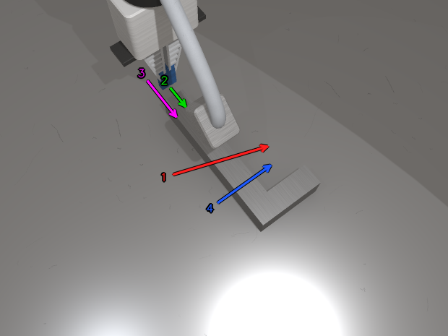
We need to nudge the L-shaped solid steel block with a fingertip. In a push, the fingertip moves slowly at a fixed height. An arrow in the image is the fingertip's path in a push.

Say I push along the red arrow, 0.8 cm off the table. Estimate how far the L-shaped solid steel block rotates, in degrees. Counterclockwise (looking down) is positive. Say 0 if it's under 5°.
-41
